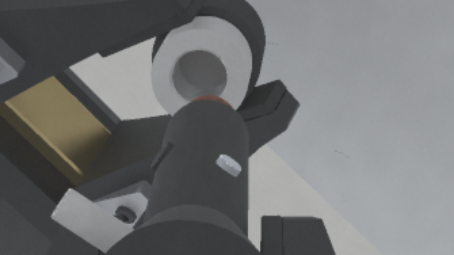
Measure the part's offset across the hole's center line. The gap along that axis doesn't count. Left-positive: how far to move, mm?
3.8 mm
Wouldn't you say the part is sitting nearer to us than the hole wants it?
No
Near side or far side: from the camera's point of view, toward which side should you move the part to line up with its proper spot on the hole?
Near side
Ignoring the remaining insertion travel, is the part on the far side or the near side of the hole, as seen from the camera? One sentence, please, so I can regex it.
It is on the far side.
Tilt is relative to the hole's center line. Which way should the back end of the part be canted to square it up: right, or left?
It should be canted left.
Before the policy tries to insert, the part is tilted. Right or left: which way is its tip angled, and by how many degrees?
Left, 3 degrees
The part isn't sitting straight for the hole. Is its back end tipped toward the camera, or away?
Toward
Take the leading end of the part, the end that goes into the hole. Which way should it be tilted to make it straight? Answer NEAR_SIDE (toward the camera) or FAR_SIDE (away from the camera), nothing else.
NEAR_SIDE
